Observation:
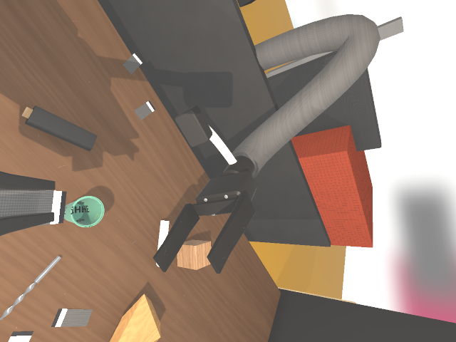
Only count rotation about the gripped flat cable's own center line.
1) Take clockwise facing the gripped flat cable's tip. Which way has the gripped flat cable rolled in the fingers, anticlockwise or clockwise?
anticlockwise
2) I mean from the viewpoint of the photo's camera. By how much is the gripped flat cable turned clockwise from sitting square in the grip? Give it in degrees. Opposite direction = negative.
3
